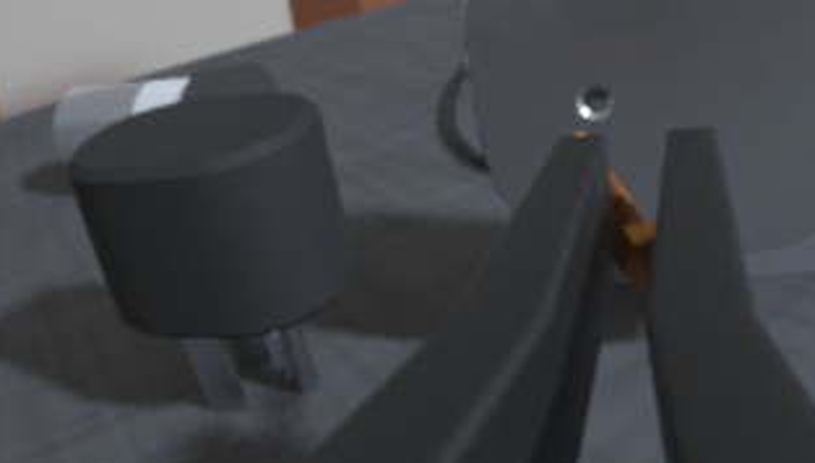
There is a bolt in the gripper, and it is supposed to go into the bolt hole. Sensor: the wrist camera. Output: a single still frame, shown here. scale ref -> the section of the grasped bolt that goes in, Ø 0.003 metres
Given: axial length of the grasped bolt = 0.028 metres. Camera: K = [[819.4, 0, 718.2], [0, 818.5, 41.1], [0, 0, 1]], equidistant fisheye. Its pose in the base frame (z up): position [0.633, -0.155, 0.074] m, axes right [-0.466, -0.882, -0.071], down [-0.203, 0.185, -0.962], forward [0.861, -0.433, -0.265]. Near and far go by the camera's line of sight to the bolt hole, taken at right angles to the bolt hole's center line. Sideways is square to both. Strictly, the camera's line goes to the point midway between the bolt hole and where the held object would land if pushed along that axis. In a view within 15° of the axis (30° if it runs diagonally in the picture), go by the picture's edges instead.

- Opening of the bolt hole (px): x=595, y=102
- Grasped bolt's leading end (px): x=578, y=144
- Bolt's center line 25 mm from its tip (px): x=642, y=248
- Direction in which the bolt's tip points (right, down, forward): [-0.37, -0.23, 0.90]
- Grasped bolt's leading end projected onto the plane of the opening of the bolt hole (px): x=594, y=101
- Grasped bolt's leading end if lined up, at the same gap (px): x=578, y=144

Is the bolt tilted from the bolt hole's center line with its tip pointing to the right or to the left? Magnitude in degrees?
Left, 18.8°

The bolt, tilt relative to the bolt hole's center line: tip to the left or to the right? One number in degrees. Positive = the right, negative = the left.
-18.8

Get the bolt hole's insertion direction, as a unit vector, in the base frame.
[0.89, -0.46, 0.00]

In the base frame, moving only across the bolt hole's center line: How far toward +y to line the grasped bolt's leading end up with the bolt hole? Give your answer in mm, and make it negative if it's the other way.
0.0

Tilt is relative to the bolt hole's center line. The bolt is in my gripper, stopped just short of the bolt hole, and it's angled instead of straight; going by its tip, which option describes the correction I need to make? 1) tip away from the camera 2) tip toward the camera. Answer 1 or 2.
2

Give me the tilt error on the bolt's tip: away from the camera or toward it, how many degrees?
Away from the camera, 9.0°

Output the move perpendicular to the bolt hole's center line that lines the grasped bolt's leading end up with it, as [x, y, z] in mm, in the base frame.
[0.0, 0.0, 0.0]
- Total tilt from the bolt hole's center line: 20.8°
